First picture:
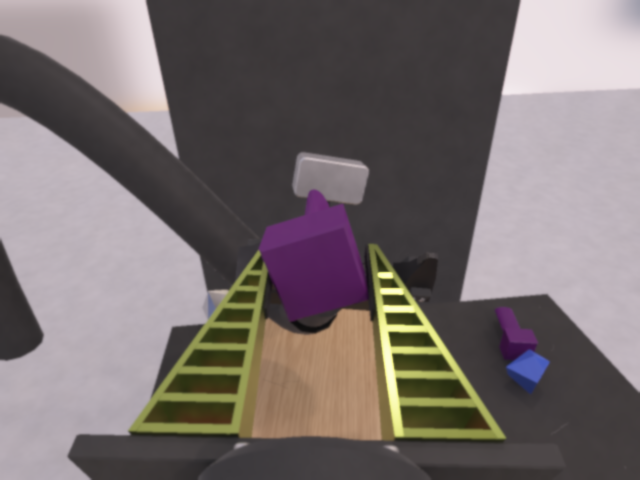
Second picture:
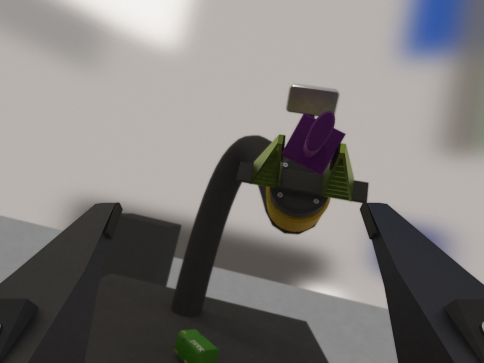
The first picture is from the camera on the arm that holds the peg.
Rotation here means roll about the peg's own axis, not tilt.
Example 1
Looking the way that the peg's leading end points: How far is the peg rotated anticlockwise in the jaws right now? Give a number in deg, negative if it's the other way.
19

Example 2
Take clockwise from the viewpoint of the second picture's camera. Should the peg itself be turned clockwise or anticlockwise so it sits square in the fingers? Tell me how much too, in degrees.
19 deg anticlockwise
